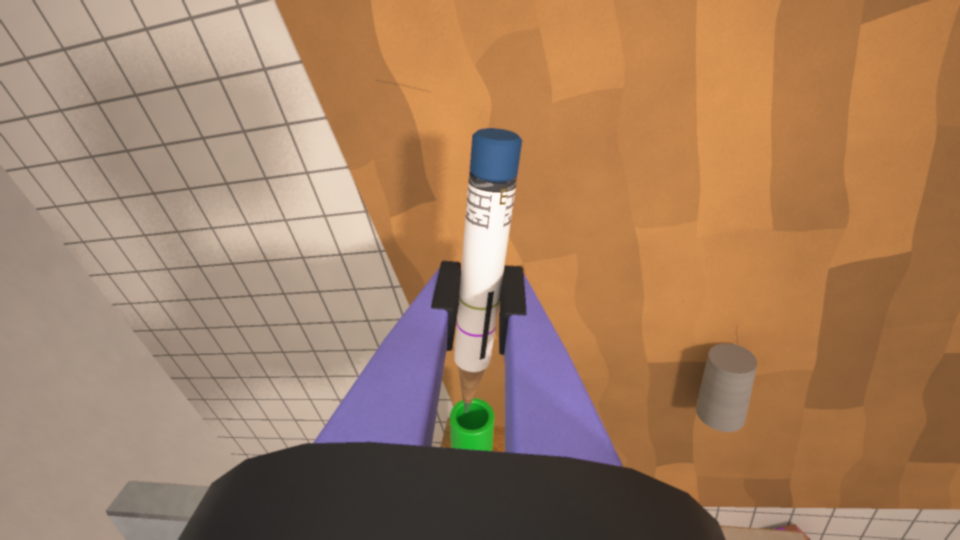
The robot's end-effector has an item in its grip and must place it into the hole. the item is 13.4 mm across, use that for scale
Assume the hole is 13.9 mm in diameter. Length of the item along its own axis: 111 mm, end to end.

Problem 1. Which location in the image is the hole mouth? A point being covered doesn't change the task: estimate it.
(472, 415)
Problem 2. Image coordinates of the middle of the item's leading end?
(466, 411)
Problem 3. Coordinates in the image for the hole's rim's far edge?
(472, 402)
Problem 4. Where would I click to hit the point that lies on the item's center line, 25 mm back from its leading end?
(471, 367)
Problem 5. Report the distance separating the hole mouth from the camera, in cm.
19.5 cm
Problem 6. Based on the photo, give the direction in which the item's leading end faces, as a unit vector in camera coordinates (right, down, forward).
[-0.09, 0.84, 0.54]
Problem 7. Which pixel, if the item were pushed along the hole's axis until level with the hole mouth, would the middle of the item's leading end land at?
(466, 427)
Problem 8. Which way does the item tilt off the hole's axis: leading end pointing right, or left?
Left
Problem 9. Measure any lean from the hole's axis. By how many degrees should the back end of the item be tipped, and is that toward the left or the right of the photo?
4°, toward the left.
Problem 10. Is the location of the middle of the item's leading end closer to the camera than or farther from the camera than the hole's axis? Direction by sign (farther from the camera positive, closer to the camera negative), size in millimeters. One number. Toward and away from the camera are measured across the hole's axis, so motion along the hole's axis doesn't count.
-6
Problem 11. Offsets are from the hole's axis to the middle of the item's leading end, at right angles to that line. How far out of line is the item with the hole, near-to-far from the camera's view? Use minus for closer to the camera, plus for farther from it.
-6 mm
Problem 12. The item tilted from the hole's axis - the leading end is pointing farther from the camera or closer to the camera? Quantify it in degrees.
1 degree closer
